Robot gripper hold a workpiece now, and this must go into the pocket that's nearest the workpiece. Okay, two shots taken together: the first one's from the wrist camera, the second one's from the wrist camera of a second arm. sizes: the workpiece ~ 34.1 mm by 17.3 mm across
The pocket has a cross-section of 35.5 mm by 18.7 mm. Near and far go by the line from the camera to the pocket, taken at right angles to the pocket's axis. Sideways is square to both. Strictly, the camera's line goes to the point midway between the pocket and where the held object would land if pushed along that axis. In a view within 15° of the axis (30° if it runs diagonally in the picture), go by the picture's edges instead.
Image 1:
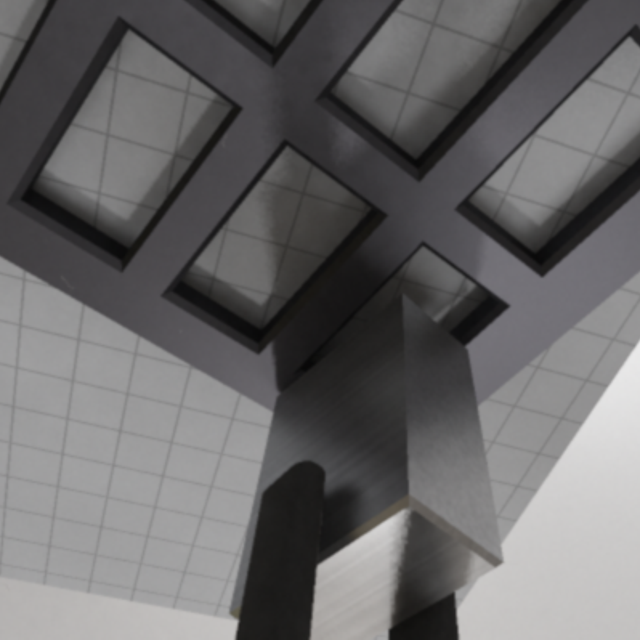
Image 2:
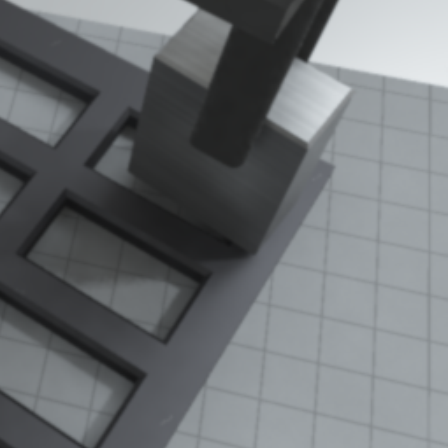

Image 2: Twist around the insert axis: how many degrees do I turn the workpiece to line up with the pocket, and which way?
5°, counterclockwise
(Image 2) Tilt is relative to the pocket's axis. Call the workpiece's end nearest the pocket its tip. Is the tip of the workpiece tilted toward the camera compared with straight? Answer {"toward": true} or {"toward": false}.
{"toward": false}
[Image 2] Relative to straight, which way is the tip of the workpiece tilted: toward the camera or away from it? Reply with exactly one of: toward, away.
away
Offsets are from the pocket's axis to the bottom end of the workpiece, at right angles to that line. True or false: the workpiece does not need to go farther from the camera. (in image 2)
False
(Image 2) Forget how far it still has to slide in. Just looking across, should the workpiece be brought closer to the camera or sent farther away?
farther away
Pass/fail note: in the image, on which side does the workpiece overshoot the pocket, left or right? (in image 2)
Right
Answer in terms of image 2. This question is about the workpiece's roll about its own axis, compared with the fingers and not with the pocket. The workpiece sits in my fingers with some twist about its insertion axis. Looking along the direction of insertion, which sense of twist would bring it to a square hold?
Counterclockwise
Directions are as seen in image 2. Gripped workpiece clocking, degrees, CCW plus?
-5°
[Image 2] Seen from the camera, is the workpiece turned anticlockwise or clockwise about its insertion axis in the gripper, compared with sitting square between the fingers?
Clockwise
